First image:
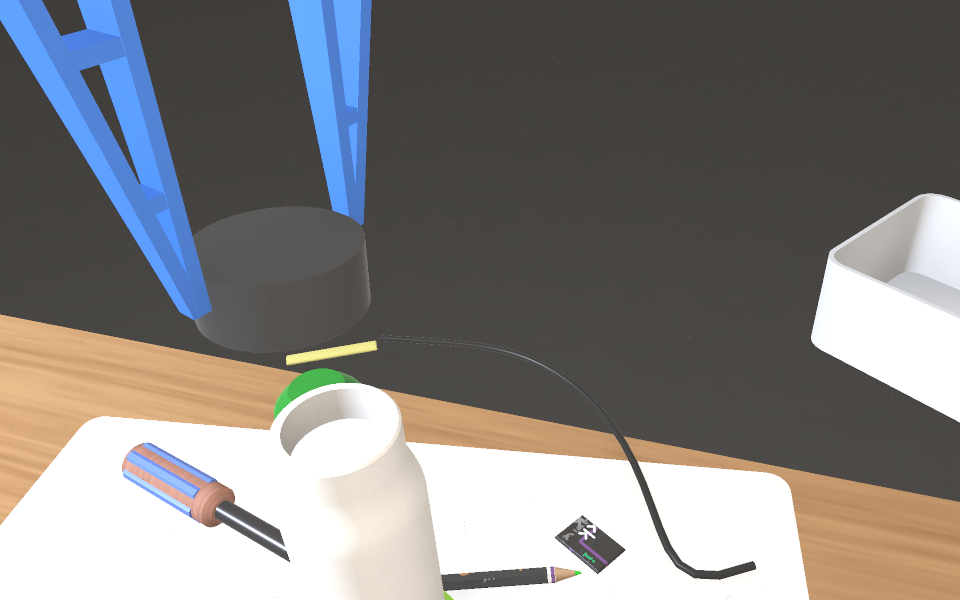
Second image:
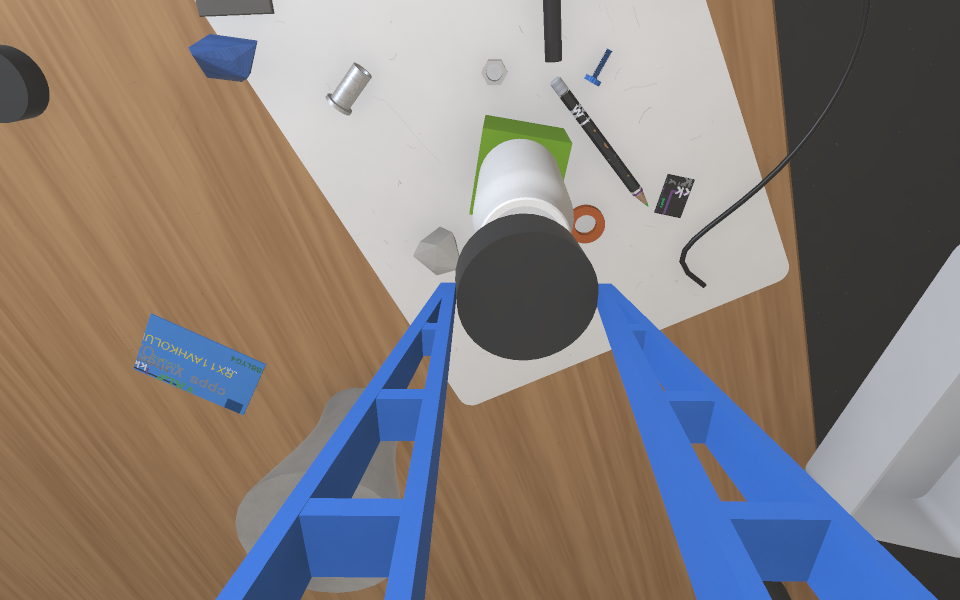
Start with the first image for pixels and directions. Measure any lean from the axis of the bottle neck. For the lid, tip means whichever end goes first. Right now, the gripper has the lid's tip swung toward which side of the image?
Left

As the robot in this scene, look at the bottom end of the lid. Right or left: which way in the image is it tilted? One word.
left

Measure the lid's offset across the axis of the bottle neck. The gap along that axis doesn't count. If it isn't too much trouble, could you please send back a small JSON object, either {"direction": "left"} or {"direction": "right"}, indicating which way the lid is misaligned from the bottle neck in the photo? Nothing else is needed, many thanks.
{"direction": "left"}

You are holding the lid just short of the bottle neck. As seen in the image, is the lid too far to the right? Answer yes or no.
No

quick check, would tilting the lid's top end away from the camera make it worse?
yes

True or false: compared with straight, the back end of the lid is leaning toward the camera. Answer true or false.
false

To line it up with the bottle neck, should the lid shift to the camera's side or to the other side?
the camera's side

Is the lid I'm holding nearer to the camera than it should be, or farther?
It's farther than it should be.
